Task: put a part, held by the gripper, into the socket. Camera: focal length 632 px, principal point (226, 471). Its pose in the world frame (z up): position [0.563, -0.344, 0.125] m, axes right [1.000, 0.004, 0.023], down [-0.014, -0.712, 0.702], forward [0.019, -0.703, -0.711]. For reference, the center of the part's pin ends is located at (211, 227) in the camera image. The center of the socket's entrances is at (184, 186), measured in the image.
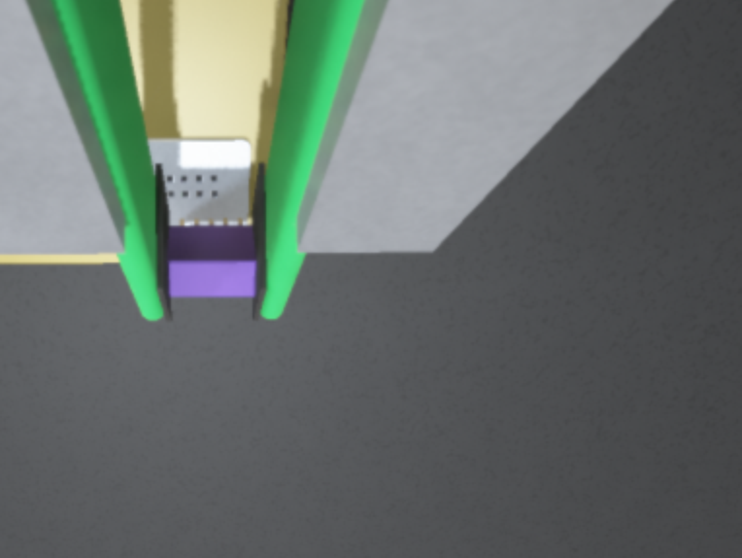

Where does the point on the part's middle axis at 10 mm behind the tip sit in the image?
(211, 253)

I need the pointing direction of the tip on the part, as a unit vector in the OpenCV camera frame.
[-0.02, -0.70, 0.71]

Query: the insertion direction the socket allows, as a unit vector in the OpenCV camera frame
[-0.02, -0.70, 0.71]

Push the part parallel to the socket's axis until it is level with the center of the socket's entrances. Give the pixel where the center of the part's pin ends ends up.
(210, 219)

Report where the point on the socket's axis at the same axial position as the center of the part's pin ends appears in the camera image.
(184, 194)

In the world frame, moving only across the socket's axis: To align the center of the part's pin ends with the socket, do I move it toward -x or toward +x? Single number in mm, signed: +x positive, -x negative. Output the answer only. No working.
-4

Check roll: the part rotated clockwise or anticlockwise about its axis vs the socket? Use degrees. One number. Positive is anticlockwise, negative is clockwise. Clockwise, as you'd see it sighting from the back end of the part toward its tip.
0

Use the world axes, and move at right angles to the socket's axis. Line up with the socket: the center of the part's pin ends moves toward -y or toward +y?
+y

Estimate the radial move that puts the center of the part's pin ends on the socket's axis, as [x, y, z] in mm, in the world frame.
[-4.4, 5.8, 0.0]

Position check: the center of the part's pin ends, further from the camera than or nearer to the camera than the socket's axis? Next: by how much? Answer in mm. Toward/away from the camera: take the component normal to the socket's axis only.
Further, 6 mm

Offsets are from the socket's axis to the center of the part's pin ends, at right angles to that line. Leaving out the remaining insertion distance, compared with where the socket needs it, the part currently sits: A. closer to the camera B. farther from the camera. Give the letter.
B

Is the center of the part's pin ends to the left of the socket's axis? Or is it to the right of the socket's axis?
Right

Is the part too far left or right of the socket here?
right
